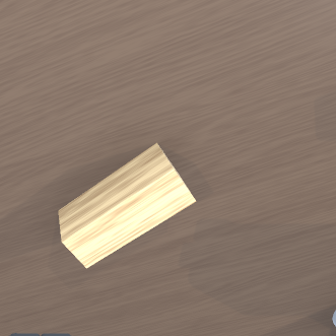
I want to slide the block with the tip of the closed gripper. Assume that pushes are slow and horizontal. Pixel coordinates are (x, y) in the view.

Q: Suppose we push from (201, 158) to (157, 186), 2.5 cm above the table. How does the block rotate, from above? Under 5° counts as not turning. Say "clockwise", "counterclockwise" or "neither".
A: neither
